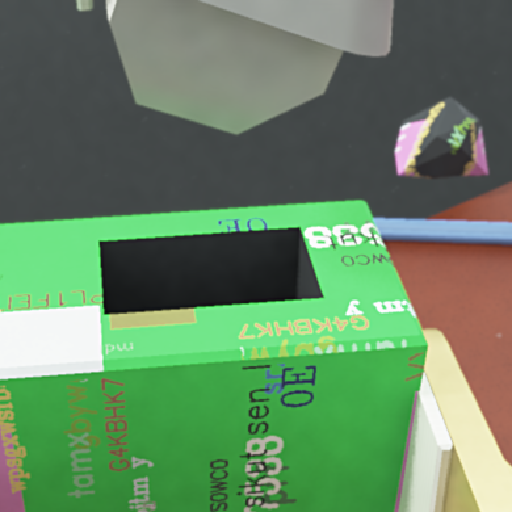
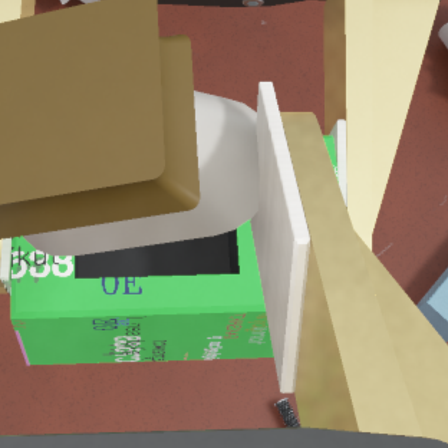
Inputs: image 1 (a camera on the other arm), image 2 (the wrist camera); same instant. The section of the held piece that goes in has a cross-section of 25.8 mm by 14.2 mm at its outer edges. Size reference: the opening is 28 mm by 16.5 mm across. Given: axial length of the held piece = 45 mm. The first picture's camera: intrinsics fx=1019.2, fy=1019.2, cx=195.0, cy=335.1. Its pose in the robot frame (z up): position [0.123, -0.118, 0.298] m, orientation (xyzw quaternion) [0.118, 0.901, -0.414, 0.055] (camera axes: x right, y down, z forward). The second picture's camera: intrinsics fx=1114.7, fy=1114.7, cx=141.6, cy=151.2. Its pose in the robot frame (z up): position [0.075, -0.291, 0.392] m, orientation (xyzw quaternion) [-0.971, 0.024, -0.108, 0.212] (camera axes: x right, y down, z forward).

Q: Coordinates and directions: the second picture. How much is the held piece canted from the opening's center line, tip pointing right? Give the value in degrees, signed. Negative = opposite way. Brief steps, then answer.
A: Tip at (174, 207)
30 mm back along its center line: (98, 143)
If it were straight, that would be at (183, 123)
The difference has a component of 83.6 px left
At about 7.71 px/mm, that's 83.6 / 7.71 = 10.8 mm
Its rear end leans asin(10.8 / 30) = 21° that way, so its tip points right
Answer: 21
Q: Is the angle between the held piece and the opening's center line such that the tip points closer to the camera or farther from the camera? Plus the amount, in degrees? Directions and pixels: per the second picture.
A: Farther, 6 degrees
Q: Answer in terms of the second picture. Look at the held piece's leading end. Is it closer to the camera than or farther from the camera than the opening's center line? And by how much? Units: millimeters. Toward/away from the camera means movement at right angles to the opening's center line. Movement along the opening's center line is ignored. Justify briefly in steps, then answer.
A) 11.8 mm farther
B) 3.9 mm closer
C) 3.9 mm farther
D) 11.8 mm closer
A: The second picture: tip at (174, 207), opening at (155, 230)
The first picture: tip at (184, 106), opening at (207, 268)
Let g be the gap along the axis, d the offset away from the second picture's camera, and s the offset to the right in the second picture
s ≈ 2.8 mm
In the second picture it looks 3.7 mm out along the axis: 0.35 g + 0.94 d - 0.02 s = 3.7
In the first picture it looks 19.6 mm out along the axis: 0.81 g - 0.59 d = 19.6
Solving: g = 21.3 mm, d = -3.9 mm
Answer: B
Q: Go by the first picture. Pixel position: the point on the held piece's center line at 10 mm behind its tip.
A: (214, 30)
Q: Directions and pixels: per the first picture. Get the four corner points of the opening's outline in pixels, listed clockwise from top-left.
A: (98, 240), (300, 226), (324, 298), (103, 315)
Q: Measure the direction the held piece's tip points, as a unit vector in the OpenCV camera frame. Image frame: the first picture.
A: [-0.35, 0.77, 0.52]
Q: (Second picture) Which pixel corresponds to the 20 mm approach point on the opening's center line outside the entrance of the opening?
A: (158, 186)
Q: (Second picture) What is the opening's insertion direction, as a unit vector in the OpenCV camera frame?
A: [-0.01, 0.41, 0.91]
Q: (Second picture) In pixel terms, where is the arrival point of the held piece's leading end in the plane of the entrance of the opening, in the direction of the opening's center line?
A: (169, 253)
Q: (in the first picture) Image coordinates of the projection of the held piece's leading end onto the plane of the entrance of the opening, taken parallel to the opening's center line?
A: (186, 251)
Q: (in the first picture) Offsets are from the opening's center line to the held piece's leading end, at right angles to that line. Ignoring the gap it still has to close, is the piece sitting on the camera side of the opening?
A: No
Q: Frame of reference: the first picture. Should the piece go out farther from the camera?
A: No
